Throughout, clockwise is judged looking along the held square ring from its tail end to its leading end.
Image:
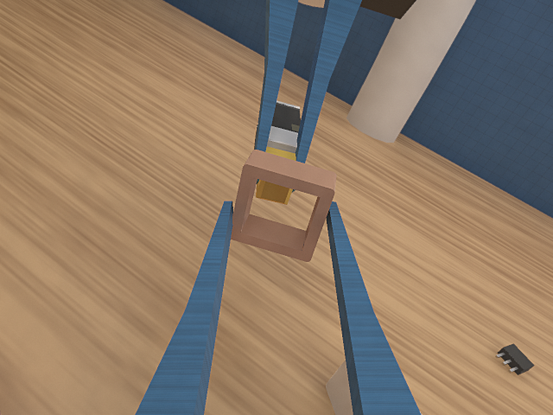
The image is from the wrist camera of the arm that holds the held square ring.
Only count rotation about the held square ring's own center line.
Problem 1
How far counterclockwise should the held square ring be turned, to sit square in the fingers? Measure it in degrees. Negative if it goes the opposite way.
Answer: 13.2
